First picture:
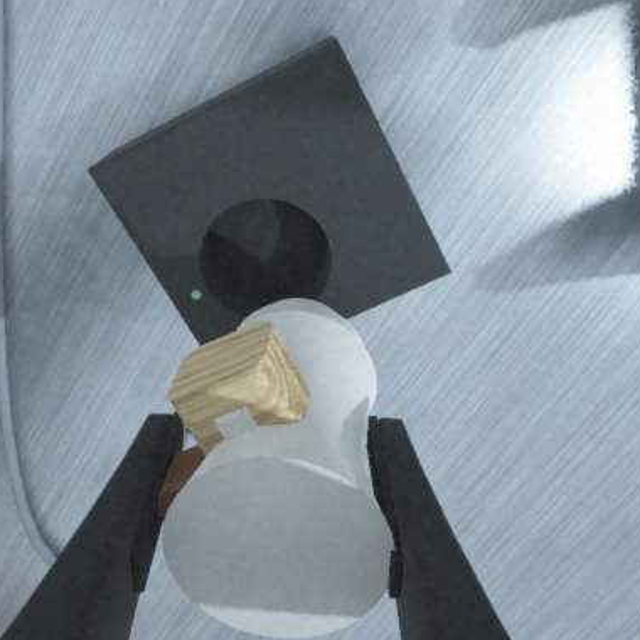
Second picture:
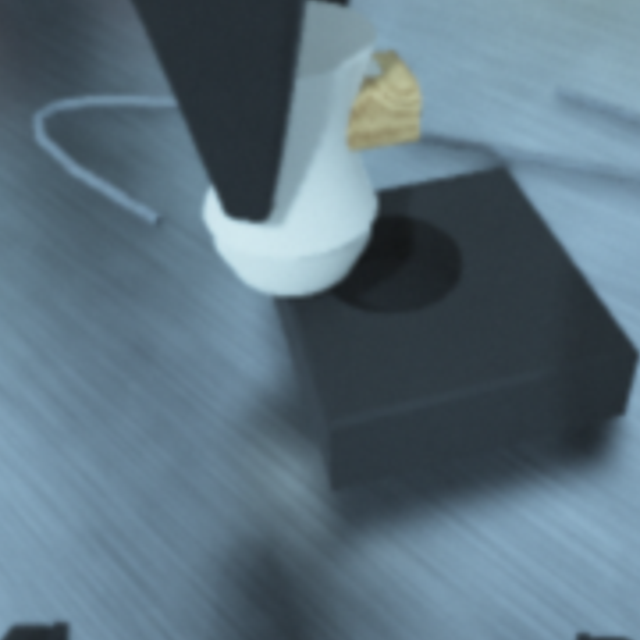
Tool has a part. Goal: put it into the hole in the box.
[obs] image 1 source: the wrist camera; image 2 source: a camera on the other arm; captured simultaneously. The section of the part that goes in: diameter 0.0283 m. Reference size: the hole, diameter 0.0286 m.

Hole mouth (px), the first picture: (265, 261)
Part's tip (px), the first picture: (299, 344)
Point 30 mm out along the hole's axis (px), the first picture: (253, 347)
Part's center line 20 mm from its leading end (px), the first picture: (291, 413)
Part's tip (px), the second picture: (294, 256)
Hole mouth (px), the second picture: (389, 260)
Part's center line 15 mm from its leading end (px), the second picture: (289, 190)
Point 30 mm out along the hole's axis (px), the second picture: (390, 132)
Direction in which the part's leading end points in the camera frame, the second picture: [0.01, 0.84, 0.55]
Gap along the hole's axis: 4.7 mm
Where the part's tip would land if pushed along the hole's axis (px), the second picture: (295, 275)
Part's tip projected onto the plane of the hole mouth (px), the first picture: (299, 331)
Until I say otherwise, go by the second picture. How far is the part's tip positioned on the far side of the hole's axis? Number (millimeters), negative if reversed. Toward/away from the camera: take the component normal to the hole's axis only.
-3.2
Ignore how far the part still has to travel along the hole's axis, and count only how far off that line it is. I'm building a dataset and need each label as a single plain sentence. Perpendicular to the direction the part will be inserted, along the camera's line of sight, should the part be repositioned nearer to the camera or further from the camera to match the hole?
It should be repositioned further from the camera.
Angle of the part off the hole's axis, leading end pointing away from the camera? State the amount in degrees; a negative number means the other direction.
-4
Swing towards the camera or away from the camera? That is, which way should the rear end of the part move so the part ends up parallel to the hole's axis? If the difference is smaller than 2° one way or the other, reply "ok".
Towards
